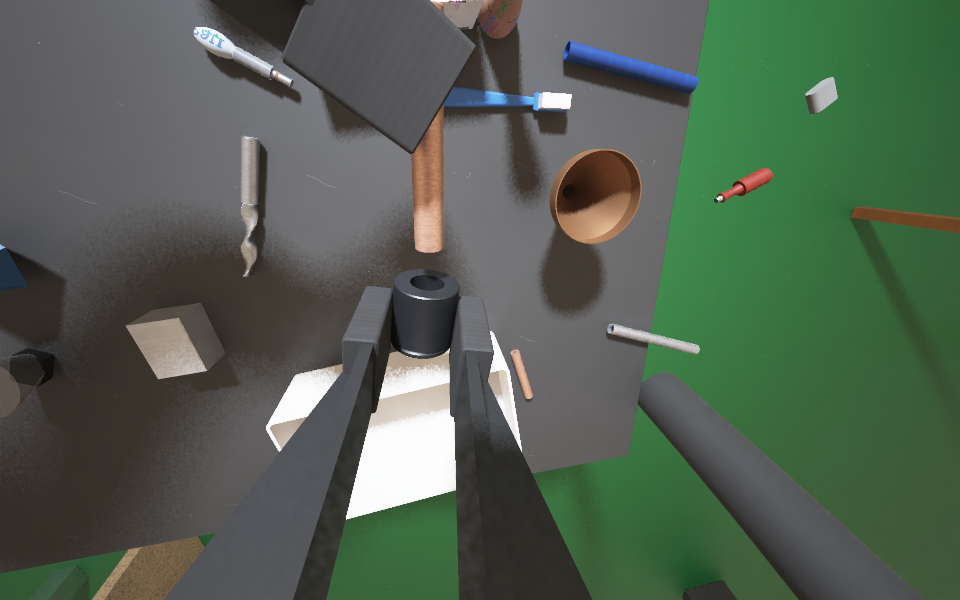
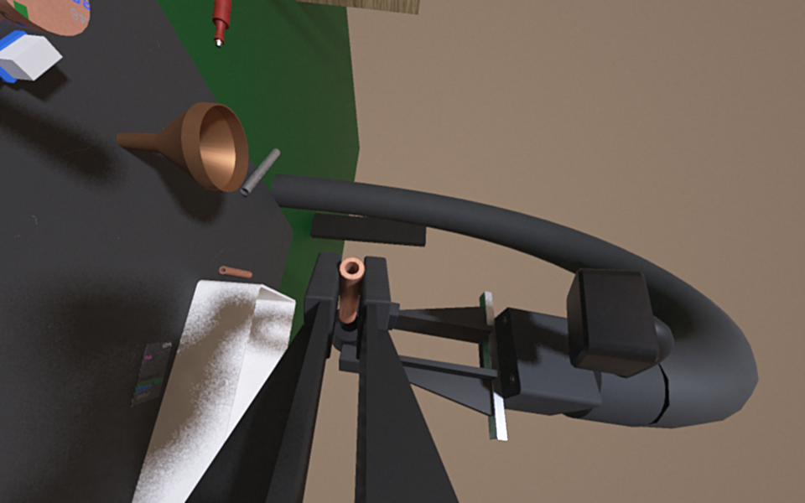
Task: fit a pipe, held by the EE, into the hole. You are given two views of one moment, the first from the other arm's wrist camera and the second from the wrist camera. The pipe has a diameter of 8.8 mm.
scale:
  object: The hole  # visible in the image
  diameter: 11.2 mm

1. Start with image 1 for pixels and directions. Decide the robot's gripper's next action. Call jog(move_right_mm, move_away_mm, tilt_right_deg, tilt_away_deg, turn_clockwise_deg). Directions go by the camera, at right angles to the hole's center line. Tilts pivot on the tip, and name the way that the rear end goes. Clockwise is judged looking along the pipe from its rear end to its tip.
jog(0.6, -1.6, 6, 1, 0)
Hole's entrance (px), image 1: (427,282)
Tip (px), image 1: (429,247)
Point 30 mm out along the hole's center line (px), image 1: (437,188)
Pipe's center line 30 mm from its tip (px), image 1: (427,142)
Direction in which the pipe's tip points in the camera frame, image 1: [-0.06, 0.86, 0.50]
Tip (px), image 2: (347,314)
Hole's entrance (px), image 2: (349,322)
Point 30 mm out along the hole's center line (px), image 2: (352,299)
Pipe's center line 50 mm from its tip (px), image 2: (351,277)
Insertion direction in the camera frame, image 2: [-0.19, 0.58, 0.79]
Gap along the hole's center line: 11.6 mm
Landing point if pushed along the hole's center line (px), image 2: (346,323)
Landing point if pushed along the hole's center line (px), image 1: (425,280)
